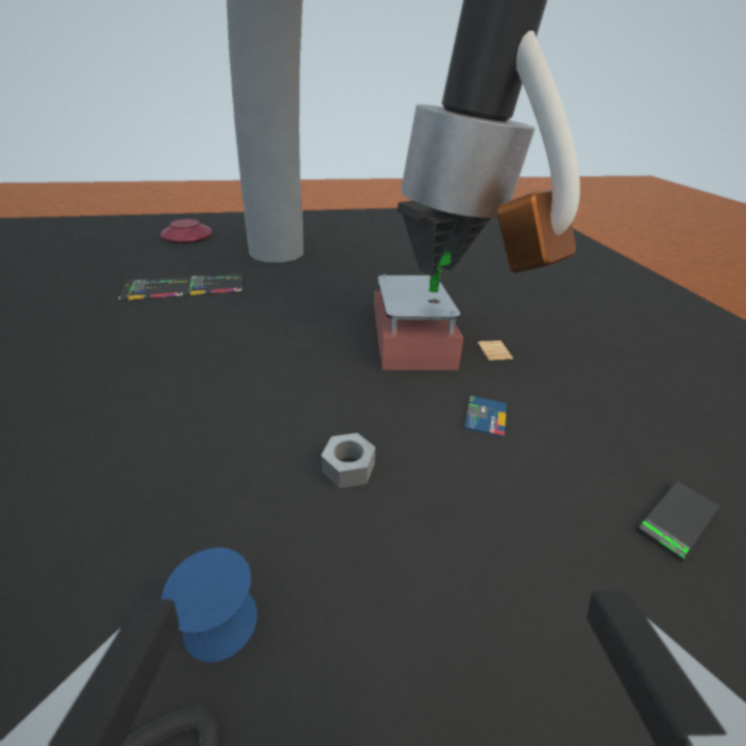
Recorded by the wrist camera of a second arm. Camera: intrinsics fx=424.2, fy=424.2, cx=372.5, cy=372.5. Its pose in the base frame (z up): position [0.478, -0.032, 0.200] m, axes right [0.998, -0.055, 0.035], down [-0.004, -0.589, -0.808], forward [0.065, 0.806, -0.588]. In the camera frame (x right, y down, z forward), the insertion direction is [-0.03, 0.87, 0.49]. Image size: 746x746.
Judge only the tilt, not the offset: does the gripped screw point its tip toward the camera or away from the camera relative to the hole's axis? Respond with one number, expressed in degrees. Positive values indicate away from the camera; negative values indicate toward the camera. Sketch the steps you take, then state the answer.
If it were straight, the gripped screw would be seen about 72° from end-on
It's seen about 72° from end-on
Its back end leans 72 - 72 = 0°
Final answer: 0

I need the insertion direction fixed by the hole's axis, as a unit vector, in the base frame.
[0.00, -0.12, -0.99]

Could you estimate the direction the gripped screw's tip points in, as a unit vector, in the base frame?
[0.00, -0.12, -0.99]

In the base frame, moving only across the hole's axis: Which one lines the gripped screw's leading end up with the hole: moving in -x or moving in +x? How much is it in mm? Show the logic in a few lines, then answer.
Move right ≈ 1.2 mm, along [0.98, -0.21, 0.03]
Move away from the camera ≈ 0.7 mm, along [0.21, 0.97, -0.12]
x: 1.2 × 0.98 + 0.7 × 0.21 = 1.3 mm
Final answer: +x, 1.3 mm

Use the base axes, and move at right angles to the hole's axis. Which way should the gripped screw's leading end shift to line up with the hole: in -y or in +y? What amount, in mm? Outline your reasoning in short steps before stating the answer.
Move right ≈ 1.2 mm, along [0.98, -0.21, 0.03]
Move away from the camera ≈ 0.7 mm, along [0.21, 0.97, -0.12]
y: 1.2 × -0.21 + 0.7 × 0.97 = 0.4 mm
Final answer: +y, 0.4 mm

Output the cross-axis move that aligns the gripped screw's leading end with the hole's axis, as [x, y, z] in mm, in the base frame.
[1.4, 0.4, -0.1]
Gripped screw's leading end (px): (433, 291)
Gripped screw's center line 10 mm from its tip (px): (434, 278)
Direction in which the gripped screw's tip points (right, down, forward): [-0.03, 0.87, 0.49]
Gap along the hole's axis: 8.0 mm
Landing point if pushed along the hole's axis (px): (432, 301)
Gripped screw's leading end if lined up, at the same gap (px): (435, 291)
